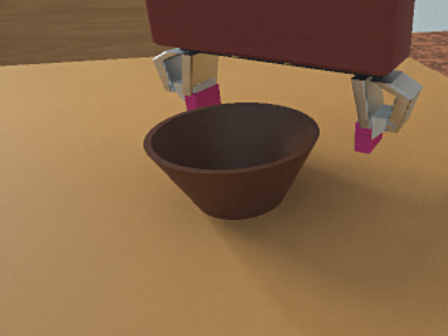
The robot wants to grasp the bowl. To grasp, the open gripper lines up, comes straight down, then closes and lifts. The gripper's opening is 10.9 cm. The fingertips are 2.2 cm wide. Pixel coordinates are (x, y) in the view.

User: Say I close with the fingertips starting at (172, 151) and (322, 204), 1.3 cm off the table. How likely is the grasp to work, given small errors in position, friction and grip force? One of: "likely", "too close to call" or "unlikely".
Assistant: likely
